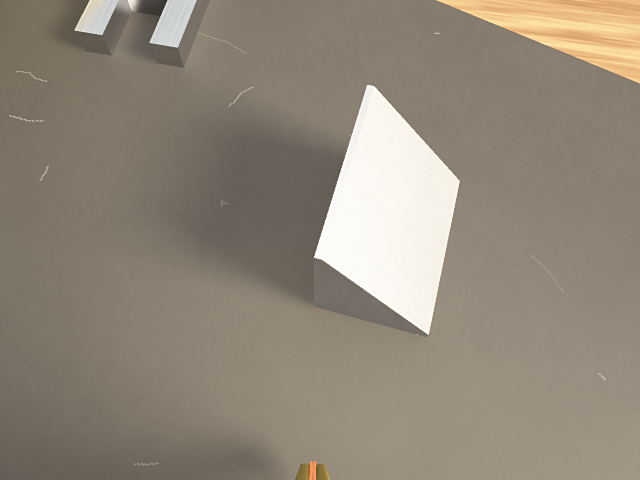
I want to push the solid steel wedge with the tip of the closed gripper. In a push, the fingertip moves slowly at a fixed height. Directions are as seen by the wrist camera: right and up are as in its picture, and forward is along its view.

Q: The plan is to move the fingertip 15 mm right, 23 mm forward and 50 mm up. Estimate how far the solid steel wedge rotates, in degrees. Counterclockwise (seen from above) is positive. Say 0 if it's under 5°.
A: 0
